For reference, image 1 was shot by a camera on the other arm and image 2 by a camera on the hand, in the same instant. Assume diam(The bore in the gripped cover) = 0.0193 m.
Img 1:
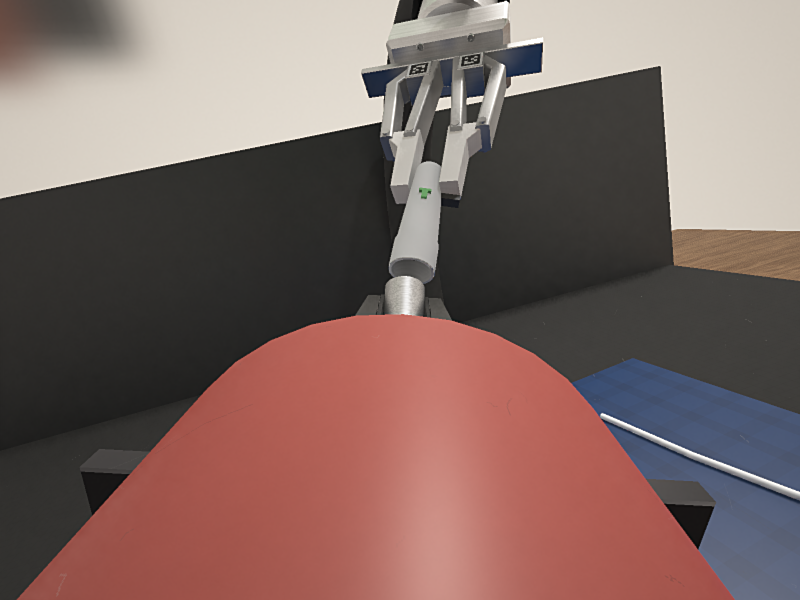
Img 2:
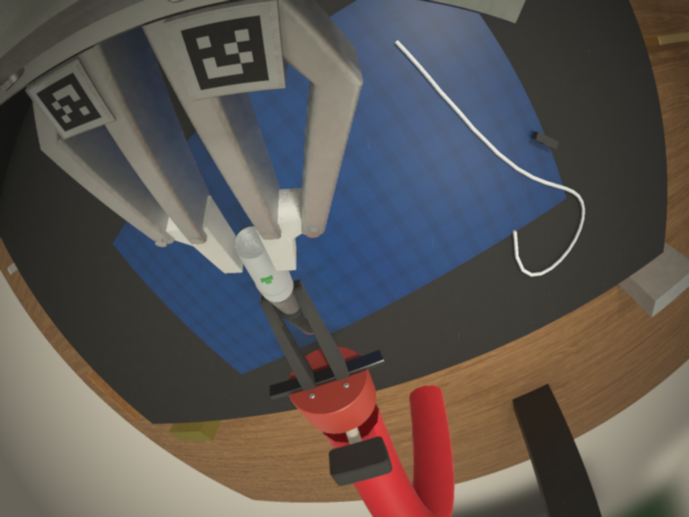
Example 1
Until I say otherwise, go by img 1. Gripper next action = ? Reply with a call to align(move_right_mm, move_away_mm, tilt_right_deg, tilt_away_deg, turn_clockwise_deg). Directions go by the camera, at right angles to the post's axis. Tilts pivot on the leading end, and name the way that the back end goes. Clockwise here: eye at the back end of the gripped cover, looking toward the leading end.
align(-2.6, 0.0, -7, 4, 0)
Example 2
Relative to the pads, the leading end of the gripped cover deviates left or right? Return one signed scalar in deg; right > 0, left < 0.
0
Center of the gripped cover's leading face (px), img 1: (411, 271)
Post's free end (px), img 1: (404, 288)
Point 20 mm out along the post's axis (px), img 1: (406, 256)
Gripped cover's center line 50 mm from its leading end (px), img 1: (425, 197)
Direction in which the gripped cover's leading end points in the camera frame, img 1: [-0.16, 0.84, -0.52]
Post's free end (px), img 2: (277, 291)
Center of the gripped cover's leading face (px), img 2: (276, 285)
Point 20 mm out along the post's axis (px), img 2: (268, 282)
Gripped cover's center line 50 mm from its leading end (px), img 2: (260, 258)
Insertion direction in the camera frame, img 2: [0.08, 0.40, 0.91]
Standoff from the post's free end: 10.0 mm
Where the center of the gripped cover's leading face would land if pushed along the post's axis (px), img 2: (281, 290)
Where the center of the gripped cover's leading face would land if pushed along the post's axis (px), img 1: (410, 288)
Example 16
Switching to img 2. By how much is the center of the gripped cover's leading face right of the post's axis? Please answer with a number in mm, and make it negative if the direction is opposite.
+2.5
